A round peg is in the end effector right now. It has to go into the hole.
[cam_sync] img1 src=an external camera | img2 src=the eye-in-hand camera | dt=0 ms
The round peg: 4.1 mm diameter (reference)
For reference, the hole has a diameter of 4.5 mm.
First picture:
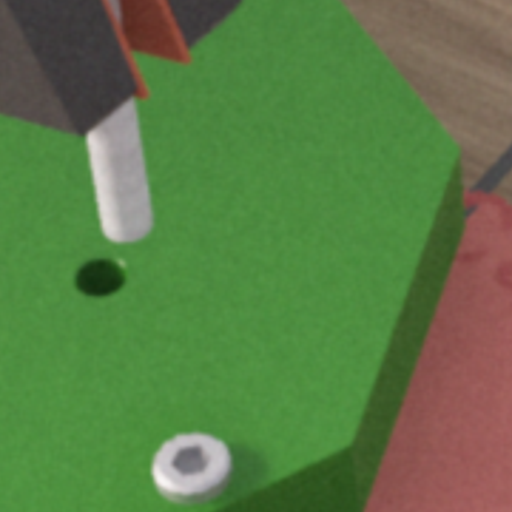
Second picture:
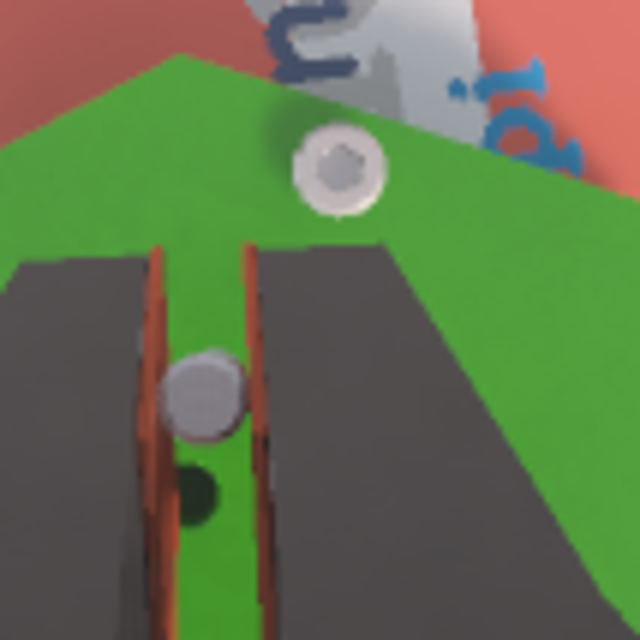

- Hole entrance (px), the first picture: (100, 276)
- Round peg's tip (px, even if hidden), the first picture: (128, 227)
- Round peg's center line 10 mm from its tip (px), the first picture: (115, 146)
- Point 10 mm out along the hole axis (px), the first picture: (87, 200)
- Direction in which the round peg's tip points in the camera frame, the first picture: [-0.03, 0.72, 0.69]
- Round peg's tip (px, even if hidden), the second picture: (214, 383)
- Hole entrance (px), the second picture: (186, 495)
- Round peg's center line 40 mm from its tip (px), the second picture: (203, 399)
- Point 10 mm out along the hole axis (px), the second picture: (182, 505)
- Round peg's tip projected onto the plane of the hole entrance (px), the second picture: (217, 379)
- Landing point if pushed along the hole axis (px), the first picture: (146, 334)

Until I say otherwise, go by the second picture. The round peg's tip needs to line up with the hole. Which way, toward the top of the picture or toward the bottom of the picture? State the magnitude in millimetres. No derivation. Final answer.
Down, 7.8 mm

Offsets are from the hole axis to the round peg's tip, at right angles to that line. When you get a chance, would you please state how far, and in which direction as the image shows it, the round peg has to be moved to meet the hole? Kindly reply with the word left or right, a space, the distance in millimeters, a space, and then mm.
left 2.1 mm
